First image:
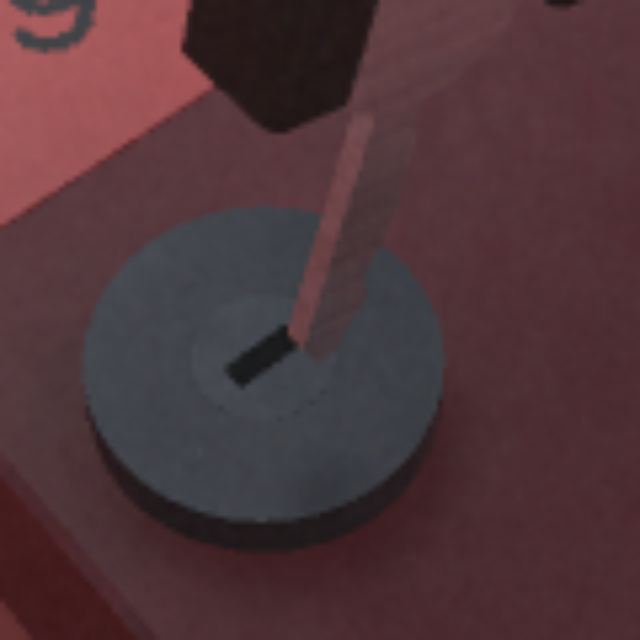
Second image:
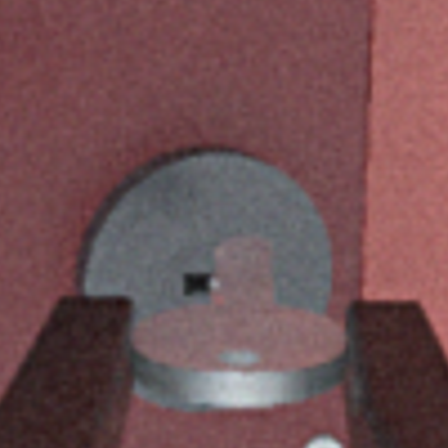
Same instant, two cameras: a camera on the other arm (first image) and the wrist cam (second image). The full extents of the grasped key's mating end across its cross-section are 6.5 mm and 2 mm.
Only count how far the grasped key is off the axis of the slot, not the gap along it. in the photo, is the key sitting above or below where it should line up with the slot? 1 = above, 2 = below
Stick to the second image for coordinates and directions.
1
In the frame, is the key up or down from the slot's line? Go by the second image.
It's up from the line in the frame.
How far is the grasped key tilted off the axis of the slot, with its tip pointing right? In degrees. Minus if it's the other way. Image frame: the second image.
17
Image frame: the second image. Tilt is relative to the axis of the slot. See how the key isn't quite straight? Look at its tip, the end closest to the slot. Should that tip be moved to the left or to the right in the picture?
Left
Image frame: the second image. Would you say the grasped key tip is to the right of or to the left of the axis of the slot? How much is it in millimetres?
right, 0.7 mm
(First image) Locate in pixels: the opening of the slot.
[263, 356]
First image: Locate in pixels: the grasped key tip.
[316, 350]
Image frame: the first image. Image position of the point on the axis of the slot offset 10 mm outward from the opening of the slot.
[261, 295]
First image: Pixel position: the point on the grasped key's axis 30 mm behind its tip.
[403, 75]
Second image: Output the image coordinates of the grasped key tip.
[243, 242]
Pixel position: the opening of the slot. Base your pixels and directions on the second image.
[211, 282]
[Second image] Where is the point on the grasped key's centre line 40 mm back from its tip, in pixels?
[239, 356]
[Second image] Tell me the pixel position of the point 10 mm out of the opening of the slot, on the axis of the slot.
[234, 304]
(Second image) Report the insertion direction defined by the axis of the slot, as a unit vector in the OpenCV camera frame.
[-0.36, -0.01, 0.93]
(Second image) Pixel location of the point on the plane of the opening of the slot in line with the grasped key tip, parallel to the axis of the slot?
[216, 221]
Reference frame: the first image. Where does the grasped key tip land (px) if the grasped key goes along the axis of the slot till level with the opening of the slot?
[316, 417]
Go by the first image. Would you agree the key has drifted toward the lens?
Yes
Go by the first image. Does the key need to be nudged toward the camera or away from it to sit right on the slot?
Away from it
